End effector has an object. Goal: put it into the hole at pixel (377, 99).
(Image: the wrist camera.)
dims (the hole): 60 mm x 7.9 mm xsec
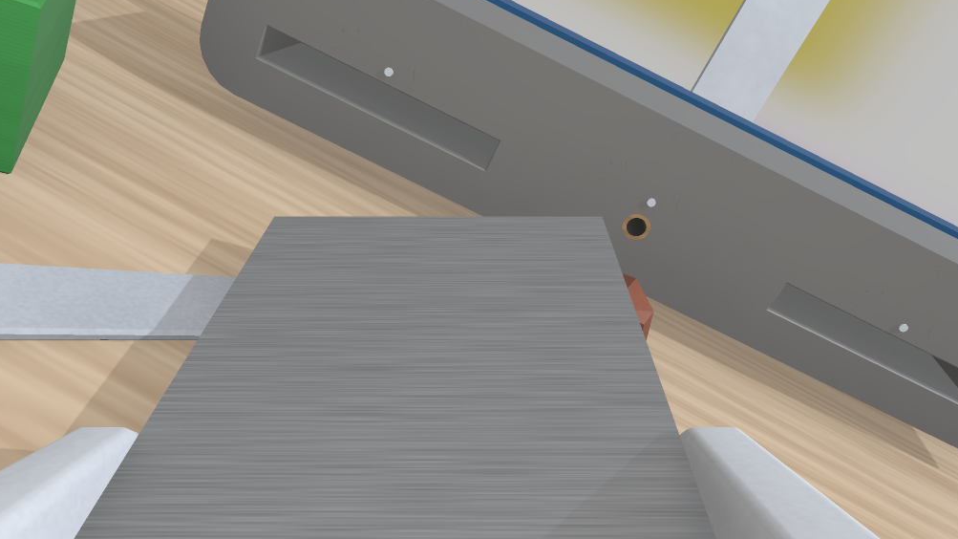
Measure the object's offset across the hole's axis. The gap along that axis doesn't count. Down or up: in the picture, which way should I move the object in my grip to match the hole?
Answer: up

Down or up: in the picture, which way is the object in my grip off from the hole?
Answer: down

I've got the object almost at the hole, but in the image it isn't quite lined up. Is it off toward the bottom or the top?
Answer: bottom

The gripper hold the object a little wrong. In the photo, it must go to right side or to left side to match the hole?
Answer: Left side

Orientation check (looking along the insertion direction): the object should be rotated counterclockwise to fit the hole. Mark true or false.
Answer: False

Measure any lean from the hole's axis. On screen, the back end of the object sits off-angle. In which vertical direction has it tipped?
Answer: Down

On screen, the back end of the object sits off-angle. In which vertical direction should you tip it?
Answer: Up

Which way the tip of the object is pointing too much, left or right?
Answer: It points too much to the left.
